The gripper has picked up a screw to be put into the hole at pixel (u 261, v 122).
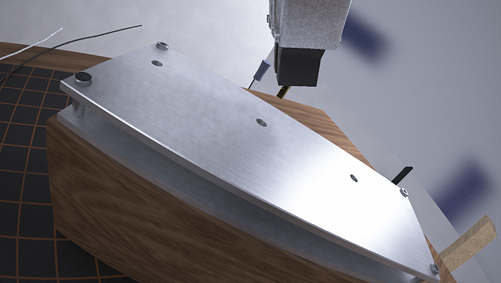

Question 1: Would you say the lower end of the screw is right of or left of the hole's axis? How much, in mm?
0.3 mm right
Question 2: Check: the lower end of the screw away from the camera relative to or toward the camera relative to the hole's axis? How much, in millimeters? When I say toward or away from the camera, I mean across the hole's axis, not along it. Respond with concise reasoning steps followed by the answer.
Tip at [279, 97], hole at [261, 122]
Gap along the axis ≈ 7.8 mm
Pushed straight in, it lands at [271, 109]
Its miss has a component of 16.2 px away from the camera
Scale that way ≈ 0.82 px/mm
Offset = 16.2 / 0.82 = 19.8 mm
=> 19.8 mm away
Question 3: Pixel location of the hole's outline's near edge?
[260, 124]
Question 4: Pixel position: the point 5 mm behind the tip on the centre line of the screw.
[284, 89]
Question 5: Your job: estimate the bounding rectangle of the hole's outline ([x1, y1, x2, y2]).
[256, 118, 266, 126]
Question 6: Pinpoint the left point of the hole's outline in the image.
[256, 119]
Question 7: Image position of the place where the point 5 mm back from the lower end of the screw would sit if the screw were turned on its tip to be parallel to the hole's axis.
[284, 89]
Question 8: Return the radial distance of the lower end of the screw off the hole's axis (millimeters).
19.8
